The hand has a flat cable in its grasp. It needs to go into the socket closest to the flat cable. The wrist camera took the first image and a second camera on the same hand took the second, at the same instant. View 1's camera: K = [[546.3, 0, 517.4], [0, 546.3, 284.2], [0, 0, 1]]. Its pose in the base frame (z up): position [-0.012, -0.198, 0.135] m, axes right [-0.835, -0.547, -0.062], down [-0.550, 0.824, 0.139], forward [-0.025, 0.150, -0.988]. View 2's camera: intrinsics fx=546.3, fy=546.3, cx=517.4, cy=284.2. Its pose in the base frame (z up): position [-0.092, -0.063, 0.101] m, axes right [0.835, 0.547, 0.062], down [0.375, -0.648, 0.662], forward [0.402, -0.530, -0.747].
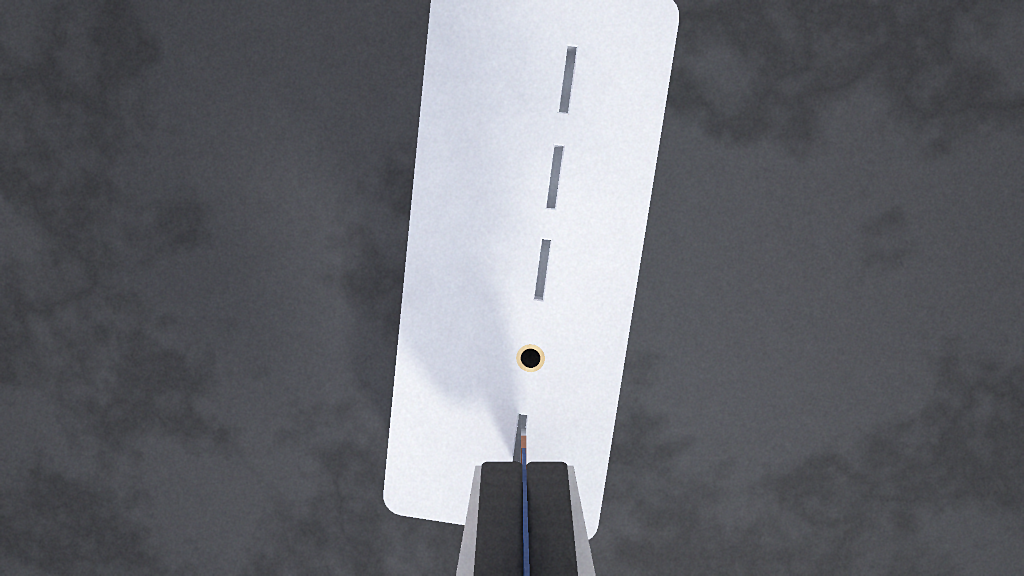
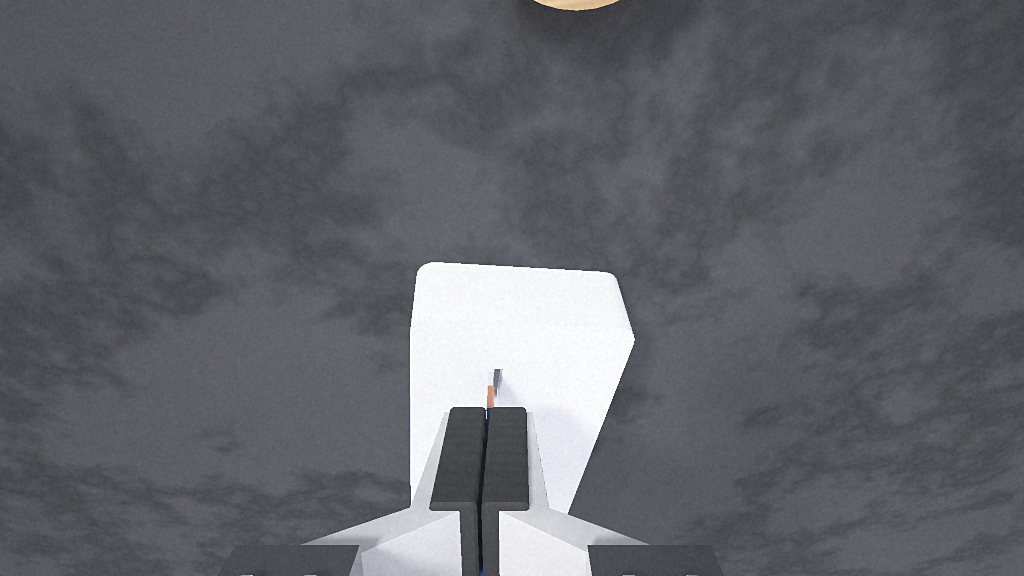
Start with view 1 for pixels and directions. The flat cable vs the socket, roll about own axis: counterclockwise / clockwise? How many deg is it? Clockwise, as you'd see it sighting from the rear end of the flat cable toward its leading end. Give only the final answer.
Counterclockwise, 7°

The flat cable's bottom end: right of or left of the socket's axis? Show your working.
Leading end at (523, 454), socket at (519, 442)
Gap along the axis ≈ 1.8 mm
Pushed straight in, it lands at (523, 450)
Its miss has a component of 5.5 px right
Scale that way ≈ 4.47 px/mm
Offset = 5.5 / 4.47 = 1.2 mm
Final answer: Right

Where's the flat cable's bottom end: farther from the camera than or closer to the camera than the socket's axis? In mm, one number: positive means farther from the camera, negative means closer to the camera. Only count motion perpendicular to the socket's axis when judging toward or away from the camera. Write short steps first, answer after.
View 1: leading end at (523, 454), socket at (519, 442)
View 2: leading end at (491, 388), socket at (496, 387)
Let g be the gap along the axis, d the offset away from view 1's camera, and s the offset to the right in view 1
s ≈ 1.2 mm
In view 1 it looks 2.4 mm out along the axis: 0.41 g + 0.91 d - 0.01 s = 2.4
In view 2 it looks 0.2 mm out along the axis: 0.79 g - 0.61 d - 0.07 s = 0.2
Solving: g = 1.8 mm, d = 1.8 mm
Final answer: 1.8

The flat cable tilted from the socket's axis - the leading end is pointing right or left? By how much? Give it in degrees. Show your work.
Leading end at (523, 454)
30 mm back along its center line: (525, 535)
If it were straight, that would be at (513, 534)
The difference has a component of 11.1 px right
At about 6.01 px/mm, that's 11.1 / 6.01 = 1.8 mm
Its rear end leans asin(1.8 / 30) = 3° that way, so its leading end points left
Final answer: Left, 3°
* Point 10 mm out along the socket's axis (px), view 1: (516, 463)
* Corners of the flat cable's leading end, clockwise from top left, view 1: (520, 428), (525, 428), (525, 480), (520, 480)
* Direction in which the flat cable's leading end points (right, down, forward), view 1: [0.00, -0.14, 0.99]
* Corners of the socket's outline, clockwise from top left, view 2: (494, 369), (502, 369), (497, 403), (489, 403)
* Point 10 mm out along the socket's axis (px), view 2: (497, 422)
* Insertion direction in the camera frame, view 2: [-0.06, -0.66, 0.75]
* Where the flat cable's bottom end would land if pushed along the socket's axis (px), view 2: (491, 382)
